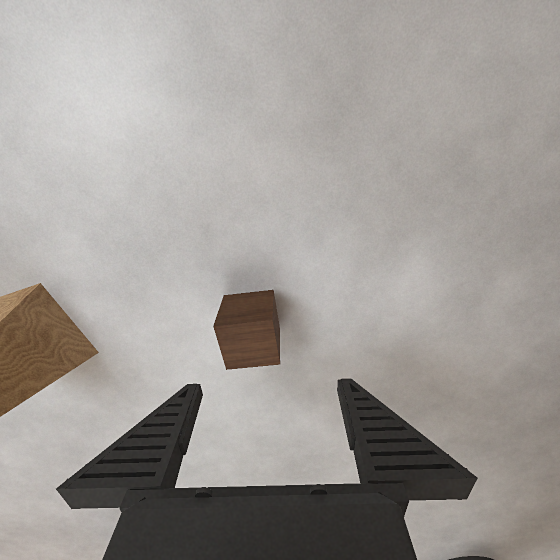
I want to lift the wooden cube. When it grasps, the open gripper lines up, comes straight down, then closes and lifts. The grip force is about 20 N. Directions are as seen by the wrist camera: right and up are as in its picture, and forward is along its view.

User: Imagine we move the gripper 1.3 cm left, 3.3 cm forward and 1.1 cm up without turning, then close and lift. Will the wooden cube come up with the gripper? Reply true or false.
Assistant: true
